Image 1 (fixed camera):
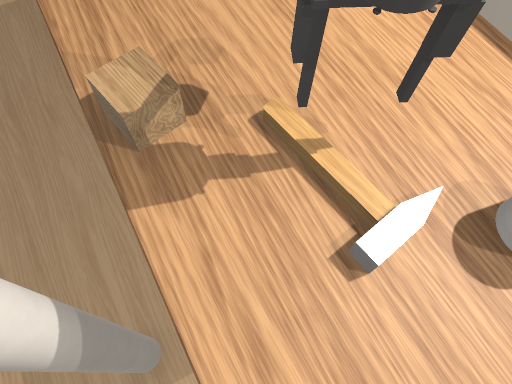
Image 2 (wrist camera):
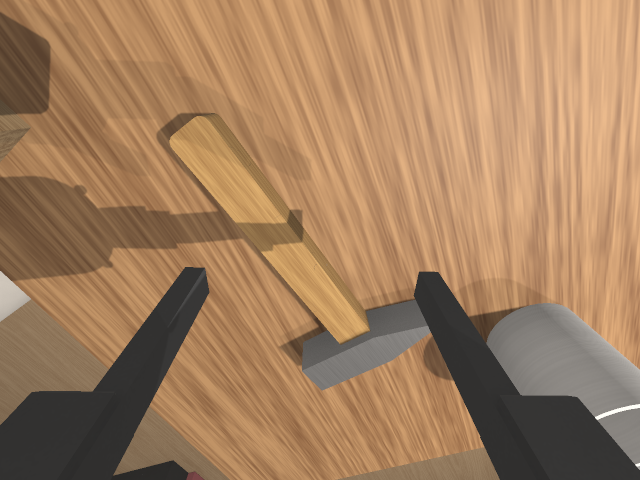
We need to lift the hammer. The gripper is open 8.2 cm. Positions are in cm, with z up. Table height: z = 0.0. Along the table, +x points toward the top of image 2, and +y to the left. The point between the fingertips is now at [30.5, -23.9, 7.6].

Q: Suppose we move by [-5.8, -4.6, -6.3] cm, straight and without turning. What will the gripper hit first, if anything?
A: The hammer

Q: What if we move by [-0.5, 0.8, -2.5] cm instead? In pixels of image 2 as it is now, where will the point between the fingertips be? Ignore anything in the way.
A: [296, 259]

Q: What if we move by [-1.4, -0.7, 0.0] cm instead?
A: [330, 309]

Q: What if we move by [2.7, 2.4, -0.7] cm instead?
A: [247, 209]

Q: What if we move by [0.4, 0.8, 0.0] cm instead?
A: [291, 274]
